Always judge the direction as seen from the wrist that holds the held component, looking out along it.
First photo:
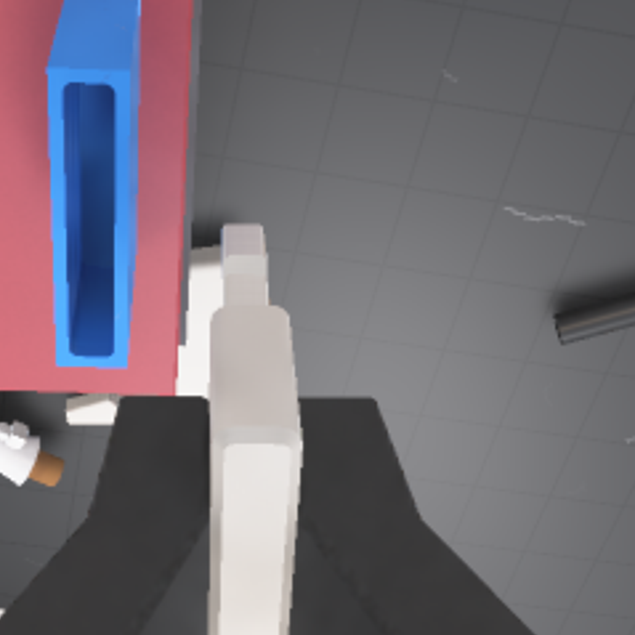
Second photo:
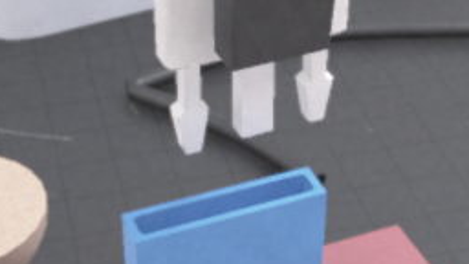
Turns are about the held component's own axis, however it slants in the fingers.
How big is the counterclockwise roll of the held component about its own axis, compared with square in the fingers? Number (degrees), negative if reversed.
0
